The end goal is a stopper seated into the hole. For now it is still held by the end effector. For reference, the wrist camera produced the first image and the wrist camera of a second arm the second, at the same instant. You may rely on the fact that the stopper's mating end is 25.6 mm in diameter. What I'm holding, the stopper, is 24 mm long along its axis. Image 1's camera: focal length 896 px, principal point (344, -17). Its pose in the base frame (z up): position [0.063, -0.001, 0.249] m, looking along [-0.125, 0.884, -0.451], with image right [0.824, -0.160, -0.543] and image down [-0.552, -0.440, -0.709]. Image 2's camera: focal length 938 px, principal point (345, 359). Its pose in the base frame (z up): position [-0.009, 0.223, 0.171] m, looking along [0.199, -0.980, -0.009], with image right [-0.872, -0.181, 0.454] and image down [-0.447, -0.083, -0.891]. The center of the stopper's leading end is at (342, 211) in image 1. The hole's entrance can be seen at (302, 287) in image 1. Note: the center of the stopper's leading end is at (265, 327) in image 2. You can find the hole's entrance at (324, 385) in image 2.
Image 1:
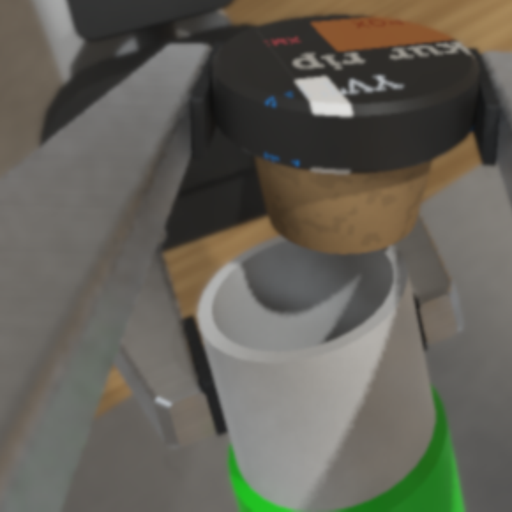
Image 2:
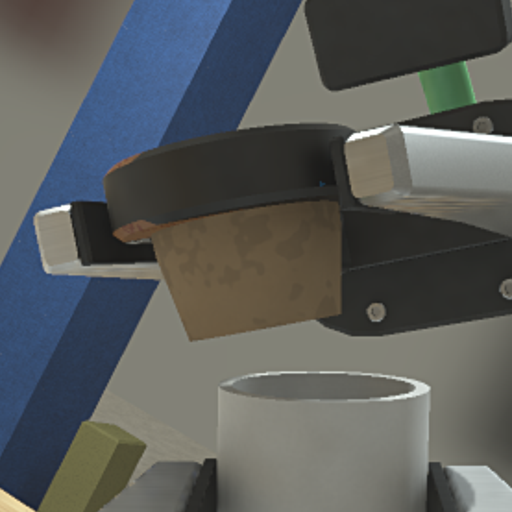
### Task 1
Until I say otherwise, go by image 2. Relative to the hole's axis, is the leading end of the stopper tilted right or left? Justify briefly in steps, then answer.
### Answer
Leading end at (265, 327)
20 mm back along its center line: (238, 184)
If it were straight, that would be at (267, 181)
The difference has a component of 28.8 px left
At about 7.34 px/mm, that's 28.8 / 7.34 = 3.9 mm
Its back end leans asin(3.9 / 20) = 11° that way, so its leading end points right
Answer: right
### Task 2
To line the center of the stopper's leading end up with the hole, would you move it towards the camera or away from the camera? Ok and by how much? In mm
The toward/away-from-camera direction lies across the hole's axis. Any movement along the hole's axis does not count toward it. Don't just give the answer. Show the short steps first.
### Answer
Image 2: leading end at (265, 327), hole at (324, 385)
Image 1: leading end at (342, 211), hole at (302, 287)
Let g be the gap along the axis, d the offset away from image 2's camera, and s the offset to the right in image 2
s ≈ -8.3 mm
In image 2 it looks 7.8 mm out along the axis: 0.99 g + 0.14 d = 7.8
In image 1 it looks 8.5 mm out along the axis: 0.83 g - 0.55 d - 0.11 s = 8.5
Solving: g = 8.1 mm, d = -1.6 mm
Answer: away, 1.6 mm
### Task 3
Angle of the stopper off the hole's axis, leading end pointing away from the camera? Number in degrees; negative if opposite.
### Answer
-4
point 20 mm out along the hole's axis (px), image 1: (273, 161)
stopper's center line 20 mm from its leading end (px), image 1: (345, 81)
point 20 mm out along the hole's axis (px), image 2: (326, 242)
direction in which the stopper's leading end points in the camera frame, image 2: [0.18, 0.98, 0.06]
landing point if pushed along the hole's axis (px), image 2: (265, 385)
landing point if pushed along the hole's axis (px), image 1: (352, 260)
